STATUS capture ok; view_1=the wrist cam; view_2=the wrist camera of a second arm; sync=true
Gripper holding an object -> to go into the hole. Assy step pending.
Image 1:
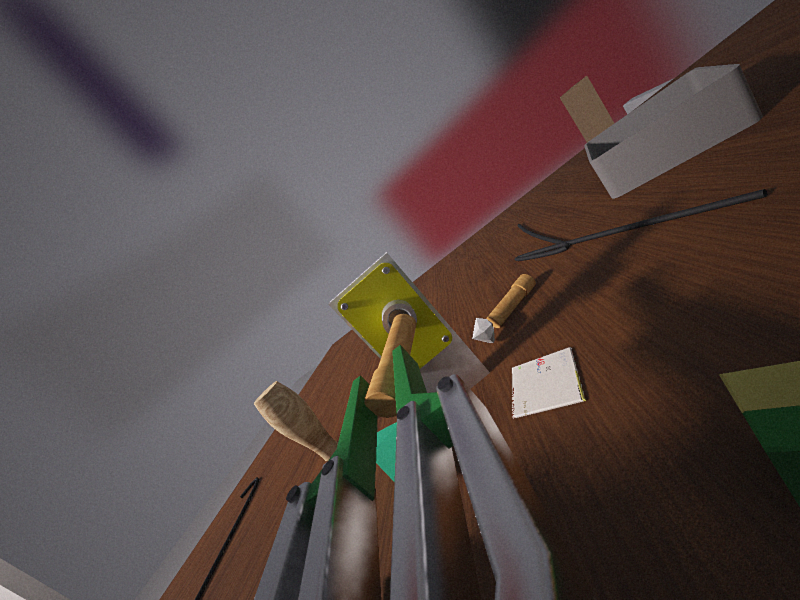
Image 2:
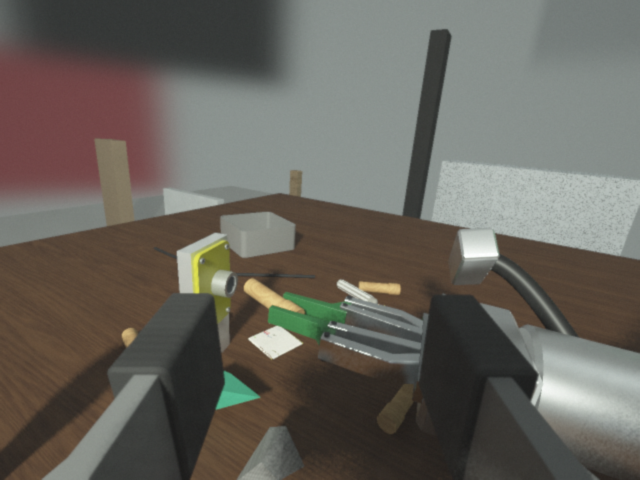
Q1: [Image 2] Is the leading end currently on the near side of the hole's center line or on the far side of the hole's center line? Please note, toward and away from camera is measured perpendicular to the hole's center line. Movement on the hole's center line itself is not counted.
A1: far side
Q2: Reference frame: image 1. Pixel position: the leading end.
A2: [404, 323]
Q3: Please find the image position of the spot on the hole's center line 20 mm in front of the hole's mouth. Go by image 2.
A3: [252, 288]
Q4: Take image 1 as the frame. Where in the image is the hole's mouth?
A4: [399, 320]
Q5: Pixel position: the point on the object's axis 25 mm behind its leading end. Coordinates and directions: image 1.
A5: [397, 352]
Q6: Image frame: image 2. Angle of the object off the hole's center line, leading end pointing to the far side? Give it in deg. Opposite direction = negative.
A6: +19
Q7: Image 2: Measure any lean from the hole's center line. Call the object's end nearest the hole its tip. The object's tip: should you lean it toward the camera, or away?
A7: toward
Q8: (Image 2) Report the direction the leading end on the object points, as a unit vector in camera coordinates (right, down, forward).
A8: [-0.75, -0.35, 0.56]
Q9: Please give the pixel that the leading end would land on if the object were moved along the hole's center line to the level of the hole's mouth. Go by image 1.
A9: [402, 316]
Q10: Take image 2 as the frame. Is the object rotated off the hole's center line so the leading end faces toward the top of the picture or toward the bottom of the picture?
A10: up
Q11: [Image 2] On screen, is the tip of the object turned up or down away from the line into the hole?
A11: up
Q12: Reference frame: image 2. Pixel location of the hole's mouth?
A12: [231, 284]
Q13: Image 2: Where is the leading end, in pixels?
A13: [250, 285]
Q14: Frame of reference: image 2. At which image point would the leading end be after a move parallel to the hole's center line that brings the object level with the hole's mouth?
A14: [233, 282]
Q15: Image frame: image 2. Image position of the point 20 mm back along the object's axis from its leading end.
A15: [265, 296]
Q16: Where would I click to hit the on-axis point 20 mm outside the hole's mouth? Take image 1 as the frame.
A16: [402, 329]
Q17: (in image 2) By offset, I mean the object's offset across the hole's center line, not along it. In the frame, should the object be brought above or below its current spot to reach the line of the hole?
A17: Below
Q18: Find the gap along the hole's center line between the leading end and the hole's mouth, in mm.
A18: 16.4
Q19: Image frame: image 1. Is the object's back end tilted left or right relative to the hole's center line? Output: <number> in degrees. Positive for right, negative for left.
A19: -20
